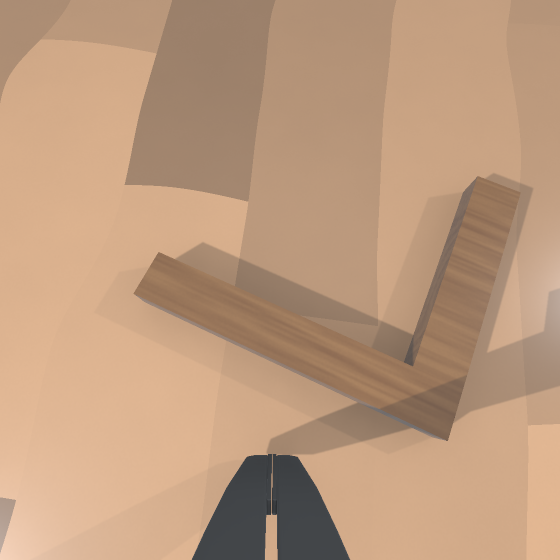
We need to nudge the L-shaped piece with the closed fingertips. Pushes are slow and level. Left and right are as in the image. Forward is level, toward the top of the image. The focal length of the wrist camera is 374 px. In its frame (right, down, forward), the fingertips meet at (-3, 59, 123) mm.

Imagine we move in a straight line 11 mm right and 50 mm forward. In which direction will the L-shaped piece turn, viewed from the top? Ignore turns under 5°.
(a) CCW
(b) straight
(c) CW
c

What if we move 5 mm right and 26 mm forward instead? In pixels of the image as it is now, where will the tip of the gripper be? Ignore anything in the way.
(287, 379)
